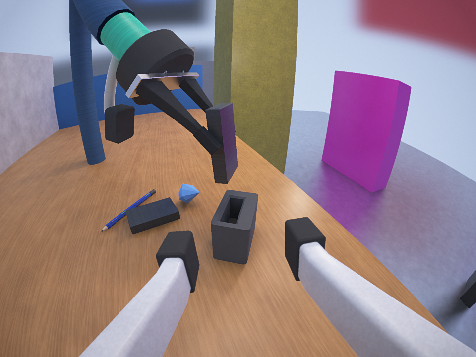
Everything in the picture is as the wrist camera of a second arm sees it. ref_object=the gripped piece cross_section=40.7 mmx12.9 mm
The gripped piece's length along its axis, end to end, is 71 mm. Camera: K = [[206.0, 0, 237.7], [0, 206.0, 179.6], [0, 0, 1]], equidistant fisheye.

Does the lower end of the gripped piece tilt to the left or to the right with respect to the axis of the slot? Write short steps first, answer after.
Lower end at (227, 174)
50 mm back along its center line: (222, 127)
If it were straight, that would be at (227, 127)
The difference has a component of 5.7 px to the left
At about 1.06 px/mm, that's 5.7 / 1.06 = 5.4 mm
Its top leans asin(5.4 / 50) = 6° that way, so its lower end points to the right
Answer: right

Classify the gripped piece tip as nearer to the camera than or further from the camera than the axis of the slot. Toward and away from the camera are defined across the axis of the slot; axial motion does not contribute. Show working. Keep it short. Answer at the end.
Lower end at (227, 174), slot at (232, 208)
Gap along the axis ≈ 32.3 mm
Pushed straight in, it lands at (227, 200)
Its miss has a component of 7.6 px further from the camera
Scale that way ≈ 0.53 px/mm
Offset = 7.6 / 0.53 = 14.3 mm
Answer: further

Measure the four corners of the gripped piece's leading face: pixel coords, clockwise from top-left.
(227, 166), (236, 167), (227, 184), (216, 183)

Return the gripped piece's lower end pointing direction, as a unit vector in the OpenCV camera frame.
[0.08, 0.88, 0.47]
